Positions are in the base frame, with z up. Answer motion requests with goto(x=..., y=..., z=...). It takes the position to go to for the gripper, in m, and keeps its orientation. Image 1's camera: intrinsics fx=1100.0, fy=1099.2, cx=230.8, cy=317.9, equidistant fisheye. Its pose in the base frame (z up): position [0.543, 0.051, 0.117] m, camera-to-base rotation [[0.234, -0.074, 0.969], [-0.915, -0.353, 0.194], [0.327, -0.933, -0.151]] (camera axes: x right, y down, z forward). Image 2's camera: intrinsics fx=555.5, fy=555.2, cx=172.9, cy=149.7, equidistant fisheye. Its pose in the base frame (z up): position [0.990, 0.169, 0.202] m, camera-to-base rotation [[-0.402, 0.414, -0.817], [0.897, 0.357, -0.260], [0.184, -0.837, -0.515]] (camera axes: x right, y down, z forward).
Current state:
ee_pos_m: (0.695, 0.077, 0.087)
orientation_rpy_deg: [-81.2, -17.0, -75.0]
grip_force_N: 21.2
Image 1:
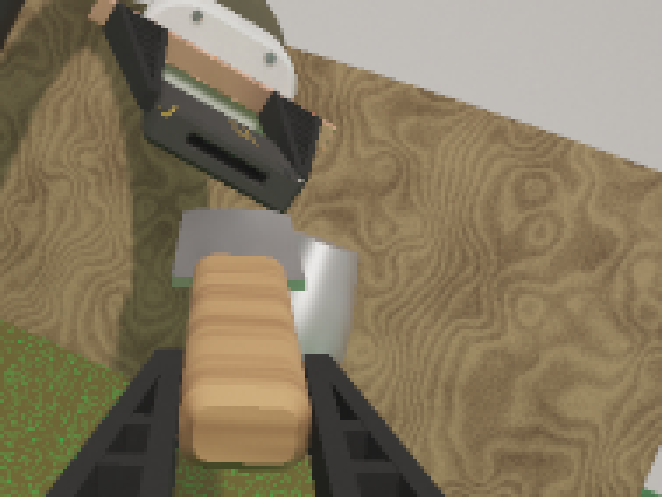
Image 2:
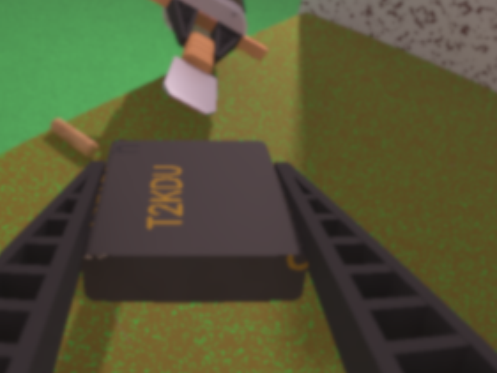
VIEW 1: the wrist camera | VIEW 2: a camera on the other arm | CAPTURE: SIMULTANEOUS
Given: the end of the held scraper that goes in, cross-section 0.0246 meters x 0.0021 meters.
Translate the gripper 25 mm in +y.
goto(x=0.695, y=0.102, z=0.087)

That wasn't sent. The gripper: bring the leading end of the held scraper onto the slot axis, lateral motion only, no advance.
goto(x=0.695, y=0.075, z=0.089)
